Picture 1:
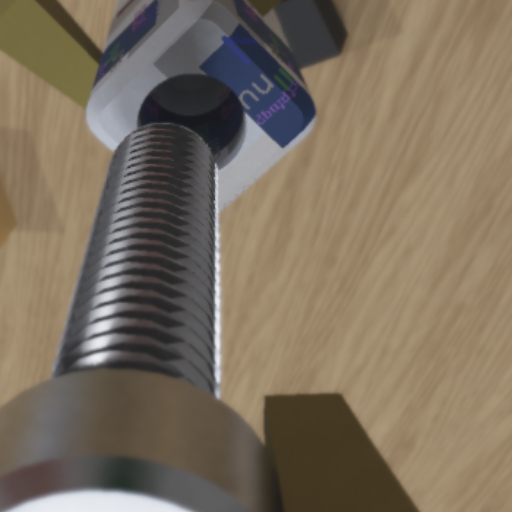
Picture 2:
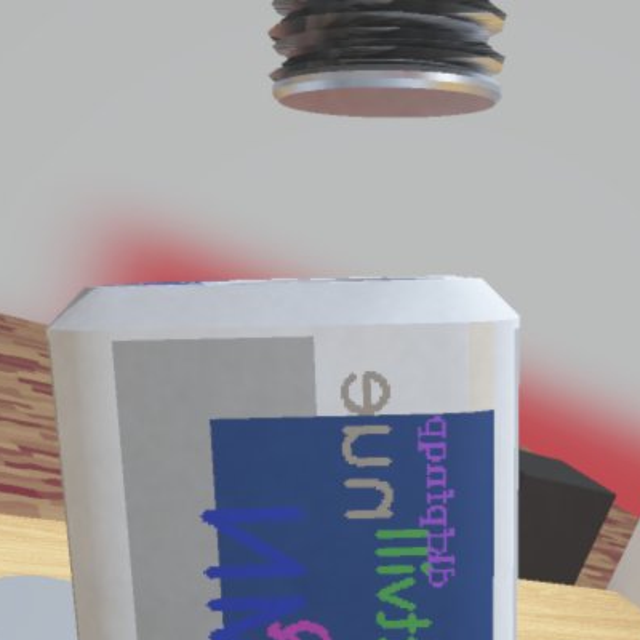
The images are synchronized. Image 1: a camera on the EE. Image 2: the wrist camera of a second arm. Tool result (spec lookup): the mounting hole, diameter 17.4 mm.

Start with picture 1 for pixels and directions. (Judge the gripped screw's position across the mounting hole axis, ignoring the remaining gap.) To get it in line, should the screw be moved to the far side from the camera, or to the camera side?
To the camera side, 2.6 mm.

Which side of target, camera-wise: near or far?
Far.

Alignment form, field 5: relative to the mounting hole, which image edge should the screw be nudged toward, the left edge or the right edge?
Right edge

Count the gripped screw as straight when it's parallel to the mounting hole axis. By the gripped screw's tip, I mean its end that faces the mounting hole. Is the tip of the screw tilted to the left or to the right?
The tip is tilted to the right.

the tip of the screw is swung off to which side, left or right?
right

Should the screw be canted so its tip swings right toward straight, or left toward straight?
Left
